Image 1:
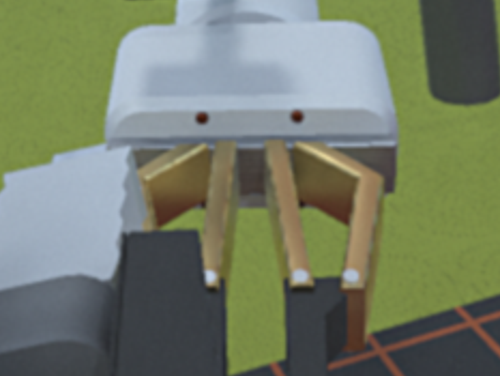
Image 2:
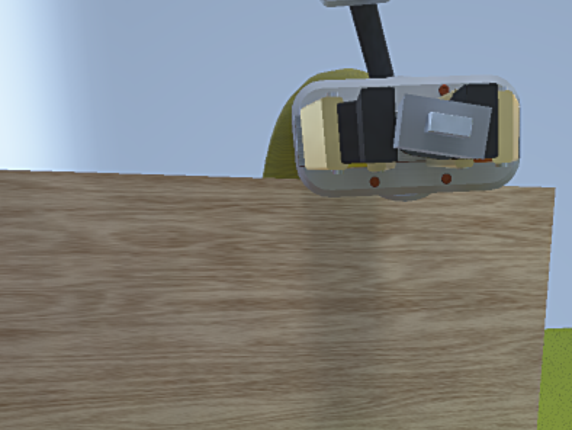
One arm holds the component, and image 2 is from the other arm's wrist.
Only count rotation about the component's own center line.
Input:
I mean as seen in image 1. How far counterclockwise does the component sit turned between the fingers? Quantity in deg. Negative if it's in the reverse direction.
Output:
+10
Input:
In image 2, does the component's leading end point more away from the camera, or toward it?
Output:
toward
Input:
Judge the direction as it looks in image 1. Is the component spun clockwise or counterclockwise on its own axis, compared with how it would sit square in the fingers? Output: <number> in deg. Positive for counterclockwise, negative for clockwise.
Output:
+10
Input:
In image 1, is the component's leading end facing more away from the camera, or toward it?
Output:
away
